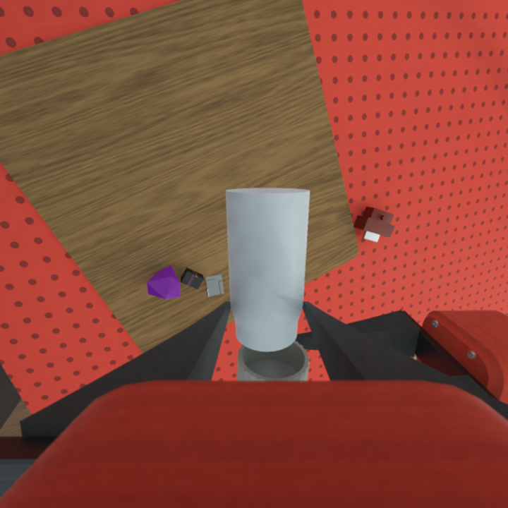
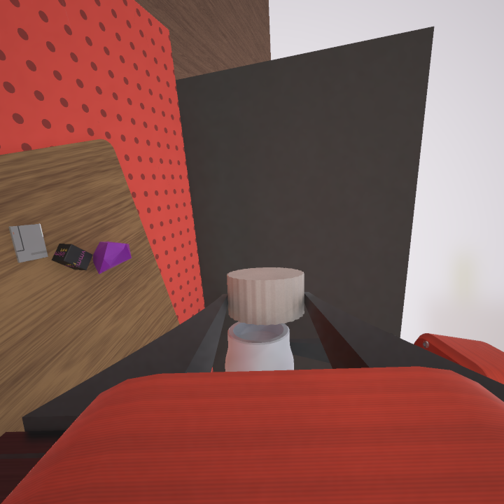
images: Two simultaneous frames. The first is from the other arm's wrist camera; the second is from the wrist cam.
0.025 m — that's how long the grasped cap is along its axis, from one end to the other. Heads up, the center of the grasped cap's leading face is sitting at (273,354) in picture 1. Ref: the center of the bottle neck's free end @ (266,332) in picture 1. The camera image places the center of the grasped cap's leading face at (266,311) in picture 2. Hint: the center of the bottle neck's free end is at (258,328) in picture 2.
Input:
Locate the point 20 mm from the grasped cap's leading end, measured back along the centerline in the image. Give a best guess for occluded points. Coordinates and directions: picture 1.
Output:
(271,378)
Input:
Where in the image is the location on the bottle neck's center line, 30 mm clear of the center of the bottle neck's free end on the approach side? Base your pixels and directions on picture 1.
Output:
(265,368)
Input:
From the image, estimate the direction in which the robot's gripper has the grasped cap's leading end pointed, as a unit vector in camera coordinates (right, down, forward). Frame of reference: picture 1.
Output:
[0.04, -0.95, -0.32]
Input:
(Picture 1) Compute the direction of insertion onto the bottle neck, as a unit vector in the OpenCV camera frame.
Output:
[0.00, -0.95, -0.32]
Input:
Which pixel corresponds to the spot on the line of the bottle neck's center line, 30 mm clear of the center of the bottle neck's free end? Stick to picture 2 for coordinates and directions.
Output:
(257,285)
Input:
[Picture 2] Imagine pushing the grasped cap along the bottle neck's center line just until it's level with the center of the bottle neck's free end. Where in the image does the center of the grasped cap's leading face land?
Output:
(266,331)
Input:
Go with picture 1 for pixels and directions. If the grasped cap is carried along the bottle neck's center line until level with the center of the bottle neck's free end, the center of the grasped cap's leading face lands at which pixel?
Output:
(273,337)
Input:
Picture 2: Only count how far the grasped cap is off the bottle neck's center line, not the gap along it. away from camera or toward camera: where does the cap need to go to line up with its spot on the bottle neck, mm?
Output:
away from camera, 4.8 mm
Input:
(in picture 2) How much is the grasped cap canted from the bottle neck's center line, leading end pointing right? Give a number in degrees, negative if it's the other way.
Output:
0
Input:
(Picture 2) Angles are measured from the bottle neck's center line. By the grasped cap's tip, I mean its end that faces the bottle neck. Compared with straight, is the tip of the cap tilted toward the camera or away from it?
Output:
The tip is tilted 2° toward the camera.
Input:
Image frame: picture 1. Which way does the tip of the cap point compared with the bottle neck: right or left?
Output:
Right
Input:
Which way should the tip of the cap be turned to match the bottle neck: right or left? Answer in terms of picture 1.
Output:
Left
